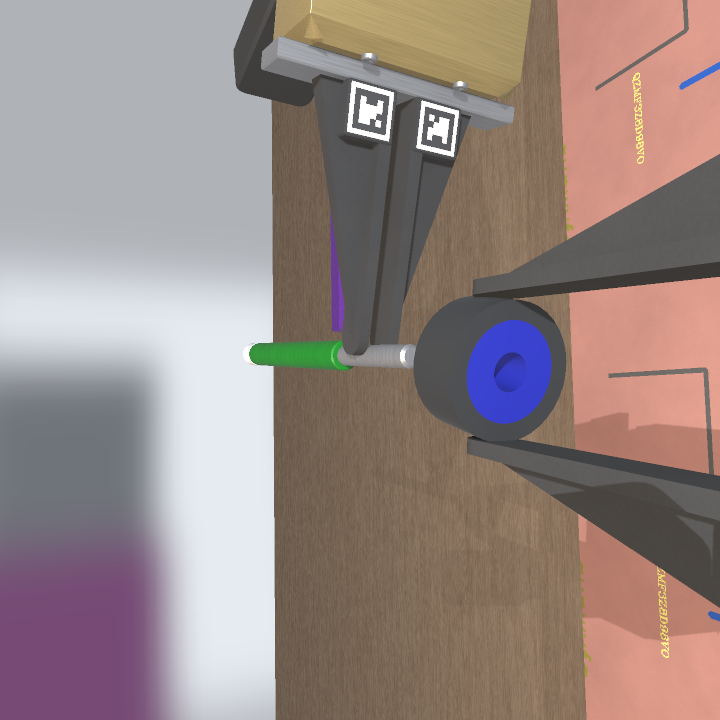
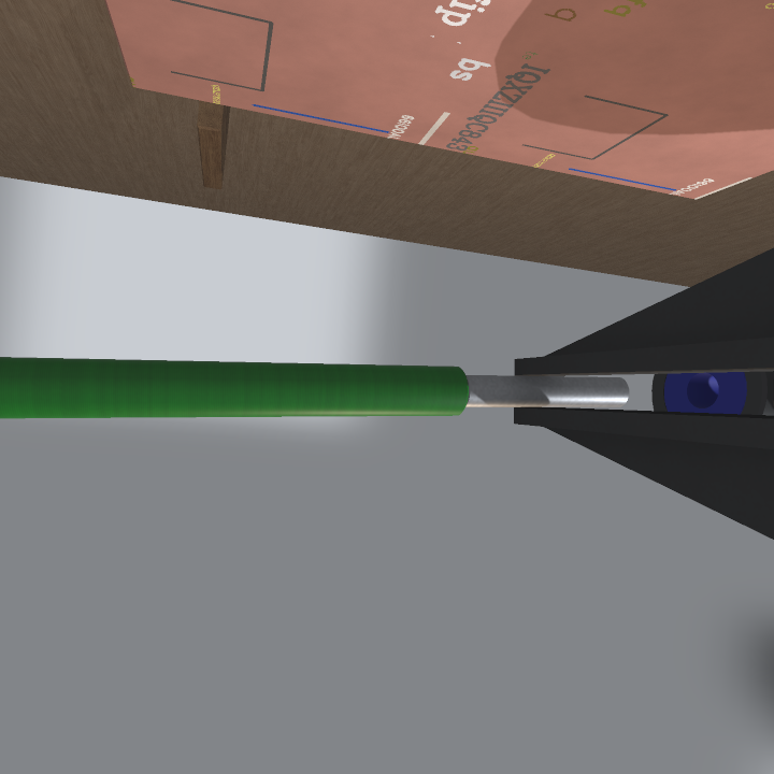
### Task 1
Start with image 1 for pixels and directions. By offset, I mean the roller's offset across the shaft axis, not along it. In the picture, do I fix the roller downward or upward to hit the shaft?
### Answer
Fix it upward in the picture.
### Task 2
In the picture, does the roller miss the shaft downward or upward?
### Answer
It misses downward in the picture.
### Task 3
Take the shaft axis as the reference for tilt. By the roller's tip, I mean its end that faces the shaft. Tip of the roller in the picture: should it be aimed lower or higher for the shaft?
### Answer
lower
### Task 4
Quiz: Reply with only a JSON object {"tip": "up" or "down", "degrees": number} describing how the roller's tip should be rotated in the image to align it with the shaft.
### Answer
{"tip": "down", "degrees": 8}
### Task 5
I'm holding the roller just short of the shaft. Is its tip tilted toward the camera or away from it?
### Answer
Away from the camera.
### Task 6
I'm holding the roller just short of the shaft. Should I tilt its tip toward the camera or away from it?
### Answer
Toward the camera.
